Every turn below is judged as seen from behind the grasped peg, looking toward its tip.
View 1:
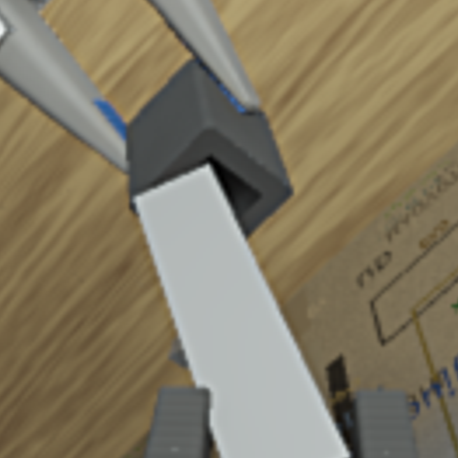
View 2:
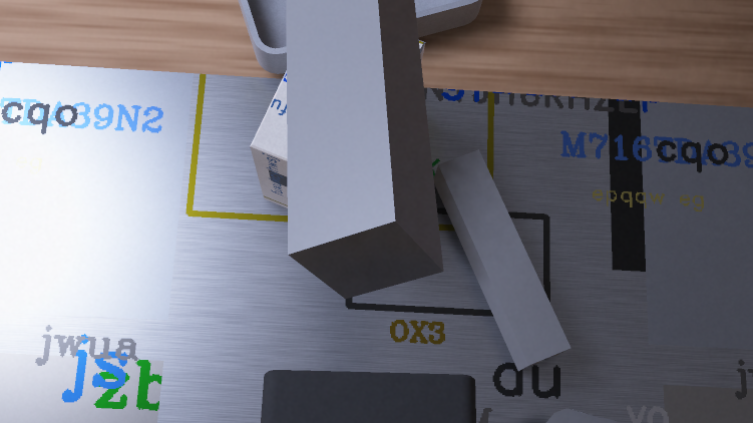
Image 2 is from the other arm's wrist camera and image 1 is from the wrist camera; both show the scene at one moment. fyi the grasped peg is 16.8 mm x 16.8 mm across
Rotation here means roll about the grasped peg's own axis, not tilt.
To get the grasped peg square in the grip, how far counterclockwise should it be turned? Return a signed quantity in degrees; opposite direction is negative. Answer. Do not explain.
-18
